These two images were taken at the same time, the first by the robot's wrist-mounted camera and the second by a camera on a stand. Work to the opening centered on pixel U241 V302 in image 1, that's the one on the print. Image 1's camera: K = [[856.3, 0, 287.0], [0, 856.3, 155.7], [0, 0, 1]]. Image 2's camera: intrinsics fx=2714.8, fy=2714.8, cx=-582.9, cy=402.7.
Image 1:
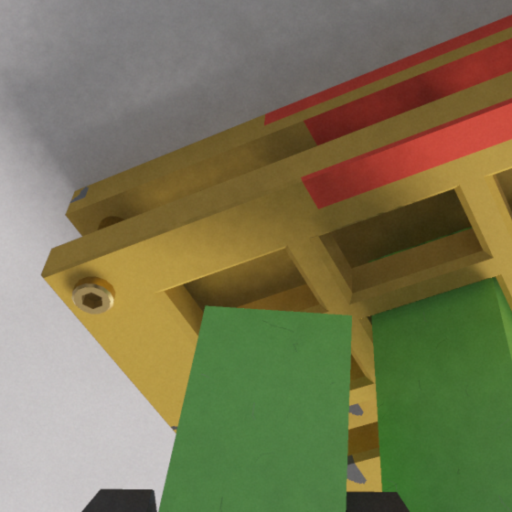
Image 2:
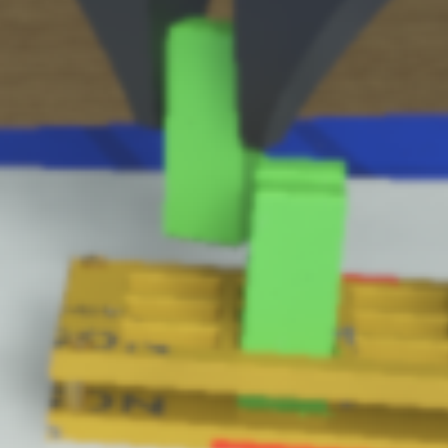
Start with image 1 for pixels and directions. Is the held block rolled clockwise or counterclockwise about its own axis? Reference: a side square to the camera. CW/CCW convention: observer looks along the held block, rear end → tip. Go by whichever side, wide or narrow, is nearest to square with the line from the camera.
counterclockwise
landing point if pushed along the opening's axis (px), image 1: (282, 276)
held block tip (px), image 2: (212, 237)
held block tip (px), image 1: (278, 335)
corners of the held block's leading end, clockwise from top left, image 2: (168, 236), (187, 226), (256, 237), (237, 248)
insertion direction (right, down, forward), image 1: [0.04, -0.56, 0.83]
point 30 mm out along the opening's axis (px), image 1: (218, 493)
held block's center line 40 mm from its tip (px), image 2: (217, 59)
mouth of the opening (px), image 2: (173, 284)

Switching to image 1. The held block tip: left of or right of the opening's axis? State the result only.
right

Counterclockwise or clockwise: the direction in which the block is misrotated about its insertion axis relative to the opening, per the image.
clockwise

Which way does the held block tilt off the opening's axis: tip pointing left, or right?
right

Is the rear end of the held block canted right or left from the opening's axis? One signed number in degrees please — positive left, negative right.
+3
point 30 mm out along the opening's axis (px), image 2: (183, 154)
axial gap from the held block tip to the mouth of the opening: 10.9 mm
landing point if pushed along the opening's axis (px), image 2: (208, 283)
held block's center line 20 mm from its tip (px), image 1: (261, 475)

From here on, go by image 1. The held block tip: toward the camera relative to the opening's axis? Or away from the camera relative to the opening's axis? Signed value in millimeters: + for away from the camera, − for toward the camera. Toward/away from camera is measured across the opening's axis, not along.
-5.5

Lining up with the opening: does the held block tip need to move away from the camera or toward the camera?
away

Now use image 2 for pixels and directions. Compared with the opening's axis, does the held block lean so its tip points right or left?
right

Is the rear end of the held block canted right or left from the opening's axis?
left
